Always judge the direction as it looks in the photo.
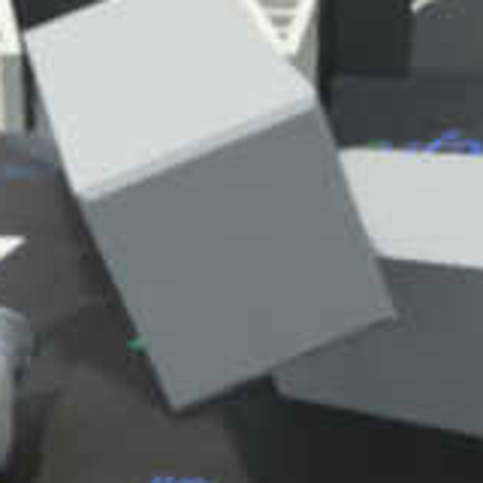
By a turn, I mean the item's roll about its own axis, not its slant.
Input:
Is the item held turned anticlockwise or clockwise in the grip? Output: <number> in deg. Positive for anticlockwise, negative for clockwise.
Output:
+22
